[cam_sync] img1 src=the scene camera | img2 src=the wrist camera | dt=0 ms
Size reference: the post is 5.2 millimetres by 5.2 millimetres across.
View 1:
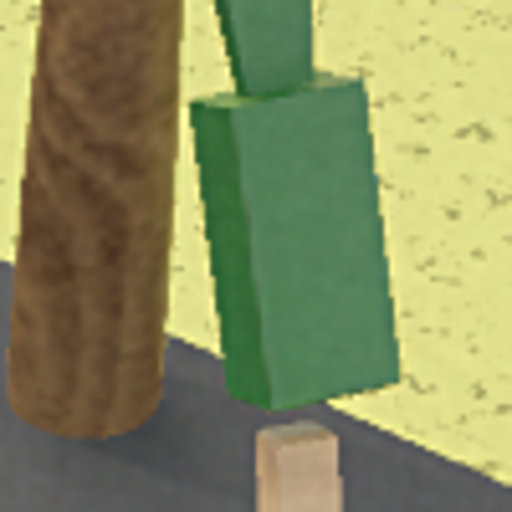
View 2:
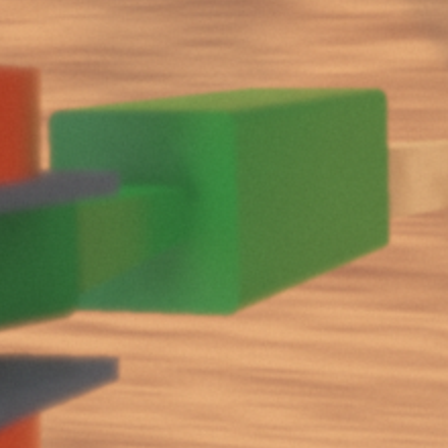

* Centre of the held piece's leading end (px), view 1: [314, 390]
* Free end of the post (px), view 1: [295, 429]
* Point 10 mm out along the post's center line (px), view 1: [289, 308]
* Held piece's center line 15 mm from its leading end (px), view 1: [290, 208]
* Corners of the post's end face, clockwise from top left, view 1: [264, 428], [310, 421], [327, 429], [280, 437]
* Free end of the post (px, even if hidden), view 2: [350, 184]
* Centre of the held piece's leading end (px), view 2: [314, 167]
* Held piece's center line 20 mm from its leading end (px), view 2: [181, 201]
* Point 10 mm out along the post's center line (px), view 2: [287, 192]
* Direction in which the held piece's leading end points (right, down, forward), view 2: [0.23, -0.06, 0.97]
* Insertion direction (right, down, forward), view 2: [0.28, 0.00, 0.96]
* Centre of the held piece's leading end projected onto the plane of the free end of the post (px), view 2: [334, 165]
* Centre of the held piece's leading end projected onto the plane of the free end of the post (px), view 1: [316, 429]

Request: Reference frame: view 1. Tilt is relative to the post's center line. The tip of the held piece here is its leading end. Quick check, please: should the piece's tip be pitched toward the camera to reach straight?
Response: No

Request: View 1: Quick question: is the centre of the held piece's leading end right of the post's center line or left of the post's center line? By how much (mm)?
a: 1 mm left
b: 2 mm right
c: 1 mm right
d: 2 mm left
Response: b

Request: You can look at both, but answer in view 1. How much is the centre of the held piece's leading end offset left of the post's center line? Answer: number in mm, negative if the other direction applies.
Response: -2

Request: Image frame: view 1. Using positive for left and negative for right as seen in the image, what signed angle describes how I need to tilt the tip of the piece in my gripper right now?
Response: 4°

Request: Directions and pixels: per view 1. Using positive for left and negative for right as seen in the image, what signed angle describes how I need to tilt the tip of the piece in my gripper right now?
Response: 4°

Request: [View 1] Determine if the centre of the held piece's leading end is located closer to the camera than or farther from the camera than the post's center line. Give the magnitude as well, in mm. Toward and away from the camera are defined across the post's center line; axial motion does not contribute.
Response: 1 mm closer

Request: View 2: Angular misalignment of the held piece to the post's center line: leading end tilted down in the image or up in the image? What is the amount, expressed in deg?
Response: 4° up
